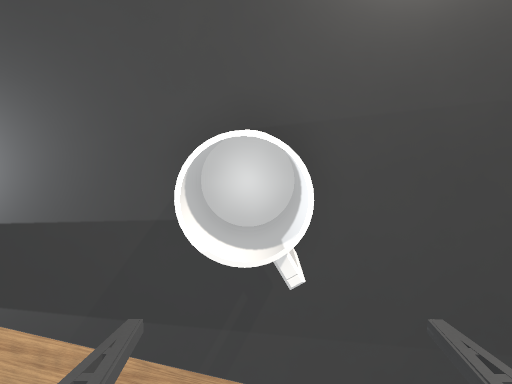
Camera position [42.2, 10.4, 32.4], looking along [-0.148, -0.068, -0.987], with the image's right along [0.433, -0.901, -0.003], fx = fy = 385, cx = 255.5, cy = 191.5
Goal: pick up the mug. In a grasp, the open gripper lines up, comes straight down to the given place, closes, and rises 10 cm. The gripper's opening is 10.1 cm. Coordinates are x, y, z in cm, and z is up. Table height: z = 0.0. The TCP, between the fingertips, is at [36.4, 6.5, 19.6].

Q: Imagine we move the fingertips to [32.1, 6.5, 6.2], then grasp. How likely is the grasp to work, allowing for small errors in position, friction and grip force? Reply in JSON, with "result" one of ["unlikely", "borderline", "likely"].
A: {"result": "unlikely"}

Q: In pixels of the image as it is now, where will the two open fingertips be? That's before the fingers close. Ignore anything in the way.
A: [174, 280] and [315, 280]
